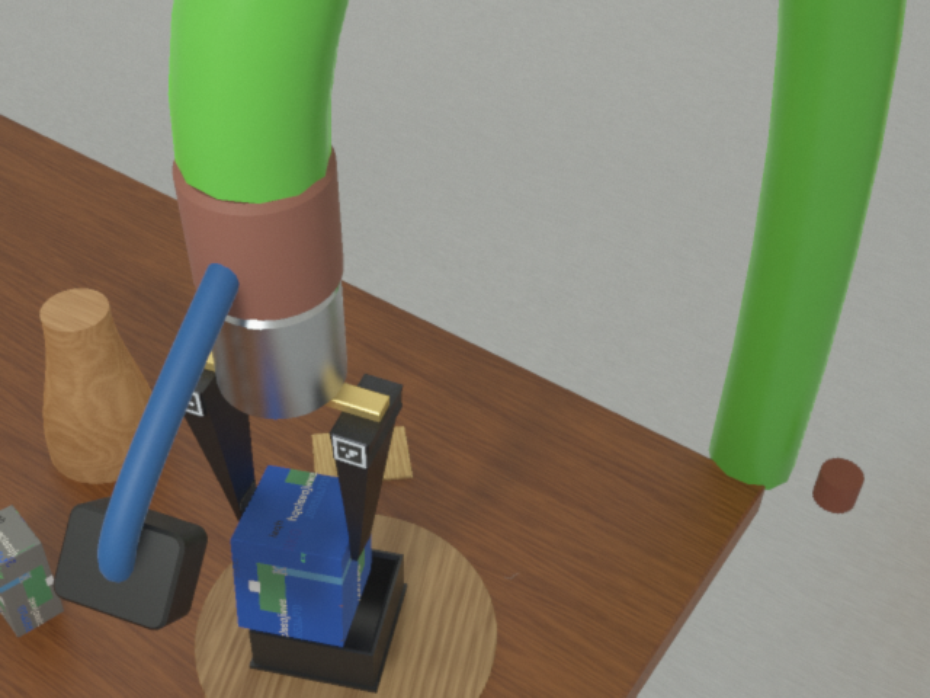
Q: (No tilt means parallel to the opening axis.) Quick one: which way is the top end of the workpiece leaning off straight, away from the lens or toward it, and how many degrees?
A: Away from the lens, 6°
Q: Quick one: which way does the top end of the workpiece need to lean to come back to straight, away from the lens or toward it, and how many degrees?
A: Toward the lens, 6°
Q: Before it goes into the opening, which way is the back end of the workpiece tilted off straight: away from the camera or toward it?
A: The back end is tilted 6° away from the camera.
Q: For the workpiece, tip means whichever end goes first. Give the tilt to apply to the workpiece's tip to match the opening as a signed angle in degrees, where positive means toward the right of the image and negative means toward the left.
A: +2°
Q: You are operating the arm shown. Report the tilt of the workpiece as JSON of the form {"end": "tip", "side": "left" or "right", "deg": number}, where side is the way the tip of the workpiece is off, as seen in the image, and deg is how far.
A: {"end": "tip", "side": "left", "deg": 2}
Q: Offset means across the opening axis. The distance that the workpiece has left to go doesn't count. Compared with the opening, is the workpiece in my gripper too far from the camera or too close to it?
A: It's too close to the camera.
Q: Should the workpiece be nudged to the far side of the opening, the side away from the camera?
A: Yes
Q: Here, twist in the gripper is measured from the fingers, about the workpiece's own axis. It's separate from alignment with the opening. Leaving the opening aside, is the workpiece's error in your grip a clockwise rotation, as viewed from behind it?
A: No
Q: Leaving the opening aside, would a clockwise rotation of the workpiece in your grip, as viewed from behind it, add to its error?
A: No
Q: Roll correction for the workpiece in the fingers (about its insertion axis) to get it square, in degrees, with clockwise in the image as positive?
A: 9°
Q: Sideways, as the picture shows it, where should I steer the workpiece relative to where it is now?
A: Further right
